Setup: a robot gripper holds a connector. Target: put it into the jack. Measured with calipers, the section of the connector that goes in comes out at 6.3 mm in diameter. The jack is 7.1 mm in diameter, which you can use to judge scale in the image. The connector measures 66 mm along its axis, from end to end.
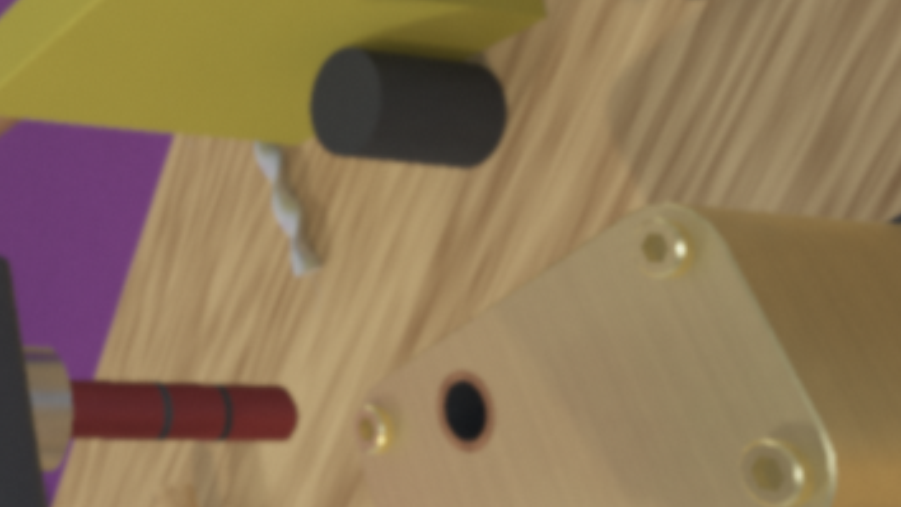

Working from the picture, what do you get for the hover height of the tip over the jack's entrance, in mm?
22.2
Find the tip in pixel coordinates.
(287, 413)
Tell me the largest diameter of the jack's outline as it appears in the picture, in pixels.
63
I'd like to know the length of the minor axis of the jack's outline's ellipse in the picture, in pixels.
43
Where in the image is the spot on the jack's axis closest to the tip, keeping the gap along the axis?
(304, 406)
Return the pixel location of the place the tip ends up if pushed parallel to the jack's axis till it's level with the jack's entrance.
(445, 417)
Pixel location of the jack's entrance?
(465, 411)
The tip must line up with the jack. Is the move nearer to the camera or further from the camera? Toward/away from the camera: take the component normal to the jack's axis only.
Nearer
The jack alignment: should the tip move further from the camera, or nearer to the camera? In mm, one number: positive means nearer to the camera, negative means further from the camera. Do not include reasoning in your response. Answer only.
3.3
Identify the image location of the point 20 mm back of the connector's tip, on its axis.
(129, 410)
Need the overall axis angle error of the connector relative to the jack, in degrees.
1
